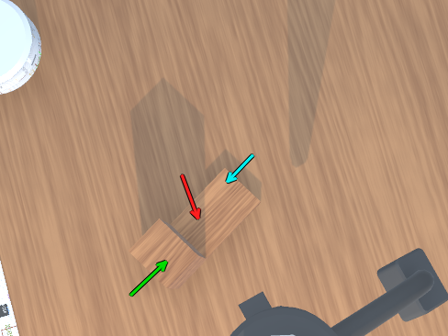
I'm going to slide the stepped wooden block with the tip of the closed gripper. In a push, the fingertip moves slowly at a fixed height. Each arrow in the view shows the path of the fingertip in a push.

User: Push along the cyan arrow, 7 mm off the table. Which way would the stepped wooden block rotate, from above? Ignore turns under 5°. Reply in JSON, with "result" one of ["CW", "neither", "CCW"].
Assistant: {"result": "neither"}
